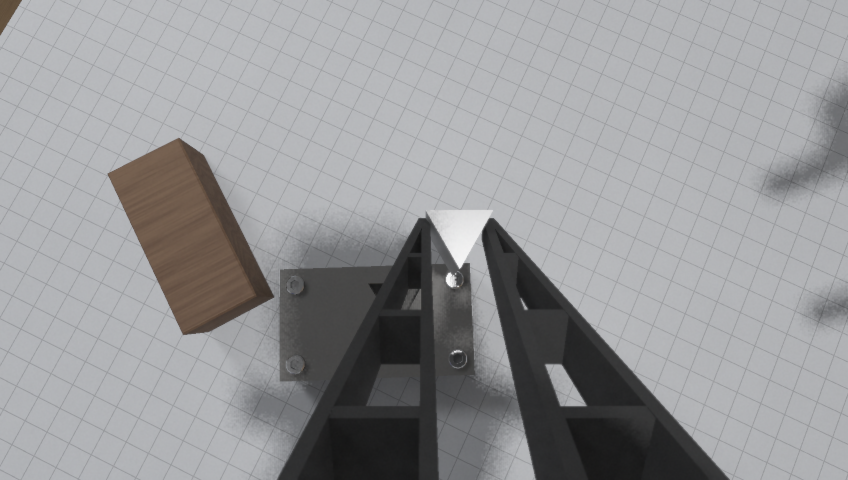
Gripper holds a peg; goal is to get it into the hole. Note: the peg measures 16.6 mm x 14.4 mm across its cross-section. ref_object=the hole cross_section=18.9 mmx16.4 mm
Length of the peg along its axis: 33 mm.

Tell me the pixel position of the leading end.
(452, 245)

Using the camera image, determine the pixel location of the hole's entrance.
(396, 298)

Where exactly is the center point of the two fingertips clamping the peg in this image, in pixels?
(456, 228)

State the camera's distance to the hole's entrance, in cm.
17.3 cm

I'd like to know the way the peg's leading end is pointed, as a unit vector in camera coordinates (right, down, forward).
[0.00, 0.13, 0.99]

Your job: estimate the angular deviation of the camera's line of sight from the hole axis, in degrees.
3°

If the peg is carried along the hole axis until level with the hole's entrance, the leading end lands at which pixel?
(449, 251)

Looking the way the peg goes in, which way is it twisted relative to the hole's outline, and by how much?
Clockwise, 2°

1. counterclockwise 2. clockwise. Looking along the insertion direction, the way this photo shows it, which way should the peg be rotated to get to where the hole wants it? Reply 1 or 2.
1

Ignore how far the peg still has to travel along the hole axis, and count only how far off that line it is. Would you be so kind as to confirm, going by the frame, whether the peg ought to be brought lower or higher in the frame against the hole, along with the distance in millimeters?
Lower, 16.0 mm

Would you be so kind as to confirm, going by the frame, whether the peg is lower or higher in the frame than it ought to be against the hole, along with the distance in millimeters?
Higher, 16.0 mm
